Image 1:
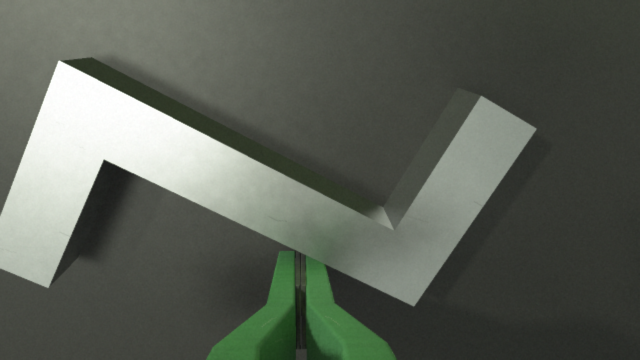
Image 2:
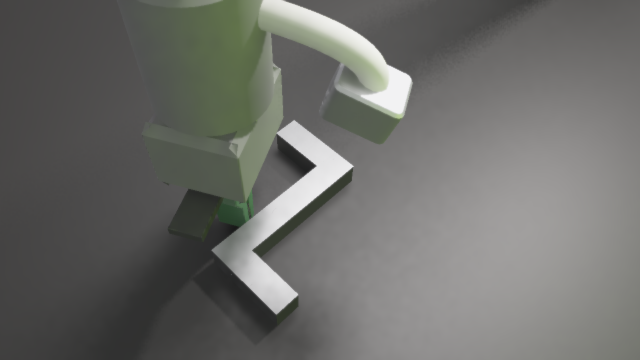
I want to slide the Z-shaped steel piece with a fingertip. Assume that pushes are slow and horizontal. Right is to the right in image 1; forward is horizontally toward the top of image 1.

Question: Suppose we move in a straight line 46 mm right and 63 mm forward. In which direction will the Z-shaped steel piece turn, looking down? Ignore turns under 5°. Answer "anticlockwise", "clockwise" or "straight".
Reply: anticlockwise
